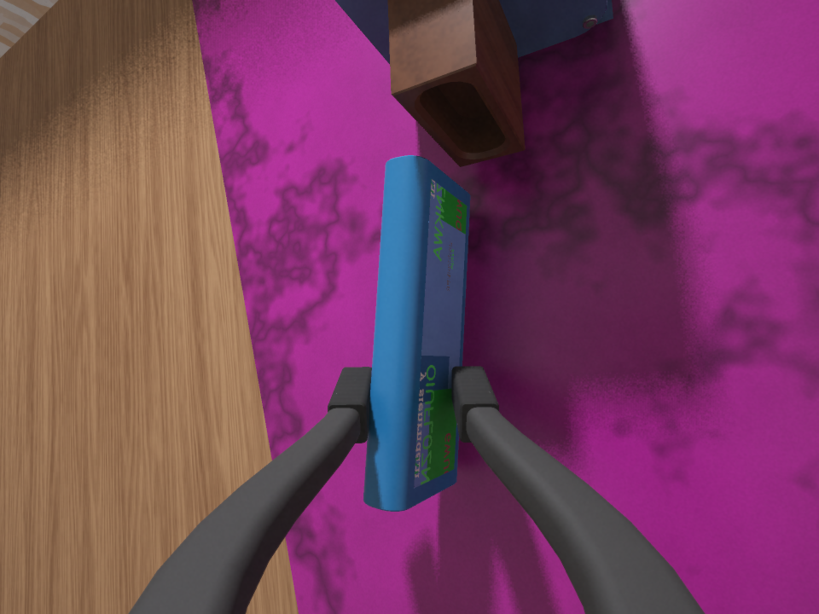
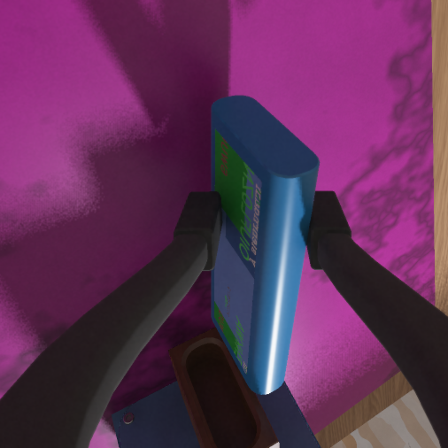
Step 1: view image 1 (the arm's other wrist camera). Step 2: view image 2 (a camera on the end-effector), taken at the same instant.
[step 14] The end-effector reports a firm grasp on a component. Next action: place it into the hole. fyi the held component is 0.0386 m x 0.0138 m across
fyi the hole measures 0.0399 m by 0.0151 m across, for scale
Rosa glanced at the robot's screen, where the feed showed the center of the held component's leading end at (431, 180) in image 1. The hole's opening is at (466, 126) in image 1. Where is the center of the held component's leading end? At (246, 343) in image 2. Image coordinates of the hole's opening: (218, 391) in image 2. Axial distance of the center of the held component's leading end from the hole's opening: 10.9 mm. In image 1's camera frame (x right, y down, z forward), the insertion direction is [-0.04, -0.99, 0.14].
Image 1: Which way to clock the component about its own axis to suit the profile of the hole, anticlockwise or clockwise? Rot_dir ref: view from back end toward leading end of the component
clockwise

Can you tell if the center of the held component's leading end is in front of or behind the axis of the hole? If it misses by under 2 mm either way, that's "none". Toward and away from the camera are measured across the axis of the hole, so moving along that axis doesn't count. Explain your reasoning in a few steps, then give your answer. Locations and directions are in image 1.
Image 1: leading end at (431, 180), hole at (466, 126)
Image 2: leading end at (246, 343), hole at (218, 391)
Let g be the gap along the axis, d the offset away from image 1's camera, and s the offset to the right in image 1
s ≈ -11.3 mm
In image 1 it looks 14.4 mm out along the axis: 0.87 g + 0.5 d + 0.02 s = 14.4
In image 2 it looks 12.3 mm out along the axis: 0.42 g + 0.9 d + 0.15 s = 12.3
Solving: g = 10.8 mm, d = 10.5 mm
So: behind

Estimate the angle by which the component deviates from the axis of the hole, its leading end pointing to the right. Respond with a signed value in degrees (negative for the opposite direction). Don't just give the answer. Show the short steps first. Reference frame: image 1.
Leading end at (431, 180)
50 mm back along its center line: (422, 340)
If it were straight, that would be at (439, 340)
The difference has a component of 17.1 px to the left
At about 3.34 px/mm, that's 17.1 / 3.34 = 5.1 mm
Its back end leans asin(5.1 / 50) = 6° that way, so its leading end points to the right
So: 6

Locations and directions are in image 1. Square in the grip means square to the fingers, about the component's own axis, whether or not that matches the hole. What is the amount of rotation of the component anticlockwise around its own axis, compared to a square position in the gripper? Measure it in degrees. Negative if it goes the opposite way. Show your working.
Across its leading end, its midline runs from (413, 183) to (450, 177)
Square in the fingers, that would run from (410, 179) to (452, 181)
So it's rolled about 30° anticlockwise
So: 30

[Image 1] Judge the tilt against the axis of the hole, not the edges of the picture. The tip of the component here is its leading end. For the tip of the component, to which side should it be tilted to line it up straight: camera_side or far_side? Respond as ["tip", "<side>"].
["tip", "far_side"]

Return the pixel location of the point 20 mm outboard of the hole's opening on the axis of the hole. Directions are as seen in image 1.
(470, 192)

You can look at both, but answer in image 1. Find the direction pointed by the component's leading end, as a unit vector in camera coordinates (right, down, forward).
[0.06, -0.99, 0.09]

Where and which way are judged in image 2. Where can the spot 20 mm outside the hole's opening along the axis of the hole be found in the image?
(213, 363)

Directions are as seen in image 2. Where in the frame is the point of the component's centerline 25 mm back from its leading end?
(249, 301)

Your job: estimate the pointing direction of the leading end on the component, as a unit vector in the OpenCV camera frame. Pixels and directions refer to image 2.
[-0.06, 0.83, 0.55]

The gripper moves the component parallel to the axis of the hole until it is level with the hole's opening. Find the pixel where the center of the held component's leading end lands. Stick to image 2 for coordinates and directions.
(247, 359)

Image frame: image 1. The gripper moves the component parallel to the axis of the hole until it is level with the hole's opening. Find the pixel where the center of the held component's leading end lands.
(429, 147)
